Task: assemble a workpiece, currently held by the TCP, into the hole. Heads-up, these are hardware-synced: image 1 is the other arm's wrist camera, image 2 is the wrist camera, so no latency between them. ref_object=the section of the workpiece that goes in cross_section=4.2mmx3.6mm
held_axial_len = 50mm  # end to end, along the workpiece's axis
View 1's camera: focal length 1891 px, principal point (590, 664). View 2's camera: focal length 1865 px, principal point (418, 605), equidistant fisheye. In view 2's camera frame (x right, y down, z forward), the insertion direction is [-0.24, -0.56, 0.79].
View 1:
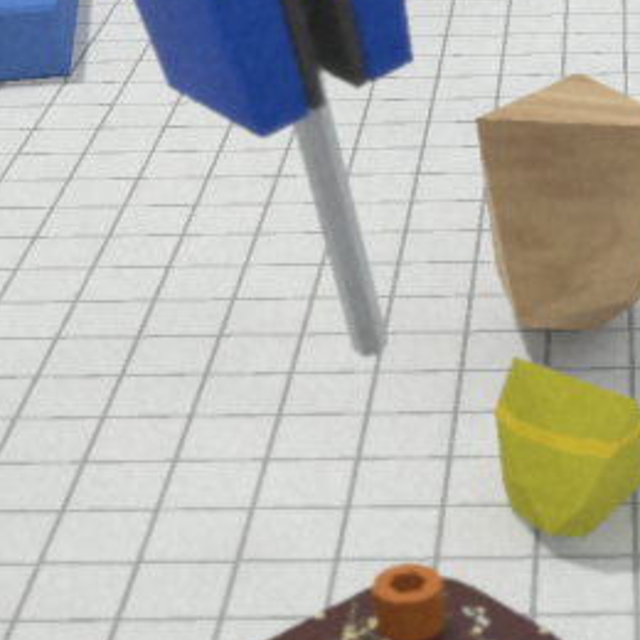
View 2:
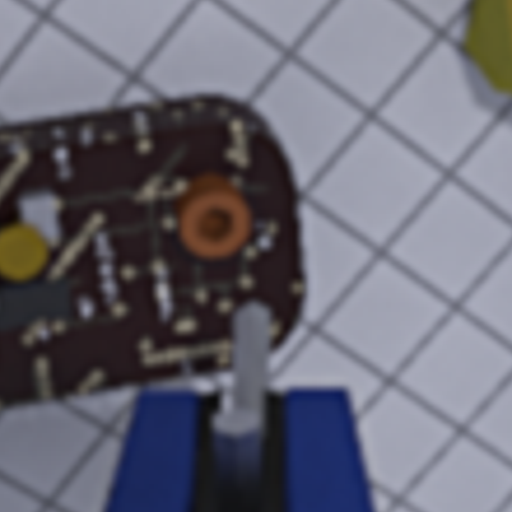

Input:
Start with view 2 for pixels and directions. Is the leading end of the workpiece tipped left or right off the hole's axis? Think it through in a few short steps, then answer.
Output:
Leading end at (252, 318)
30 mm back along its center line: (247, 472)
If it were straight, that would be at (304, 456)
The difference has a component of 58.4 px left
At about 10.63 px/mm, that's 58.4 / 10.63 = 5.5 mm
Its rear end leans asin(5.5 / 30) = 11° that way, so its leading end points right
Answer: right
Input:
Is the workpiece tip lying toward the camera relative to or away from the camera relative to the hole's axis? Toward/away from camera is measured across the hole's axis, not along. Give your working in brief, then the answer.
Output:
View 2: leading end at (252, 318), hole at (215, 225)
View 1: leading end at (371, 348), hole at (407, 582)
Let g be the gap along the axis, d the offset away from view 2's camera, and s the offset to the right in view 2
s ≈ 0.3 mm
In view 2 it looks 10.8 mm out along the axis: 0.41 g + 0.91 d = 10.8
In view 1 it looks 27.1 mm out along the axis: 0.83 g - 0.36 d + 0.42 s = 27.1
Solving: g = 31.5 mm, d = -2.3 mm
Answer: toward
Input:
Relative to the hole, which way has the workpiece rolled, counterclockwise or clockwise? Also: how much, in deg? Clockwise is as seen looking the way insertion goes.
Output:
clockwise, 4 degrees
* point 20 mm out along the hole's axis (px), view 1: (394, 441)
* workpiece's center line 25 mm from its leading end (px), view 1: (321, 154)
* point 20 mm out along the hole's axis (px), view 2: (240, 293)
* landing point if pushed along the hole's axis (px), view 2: (212, 207)
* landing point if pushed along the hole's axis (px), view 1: (393, 575)
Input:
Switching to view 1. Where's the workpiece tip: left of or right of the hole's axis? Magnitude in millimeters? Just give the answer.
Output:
left, 1.6 mm
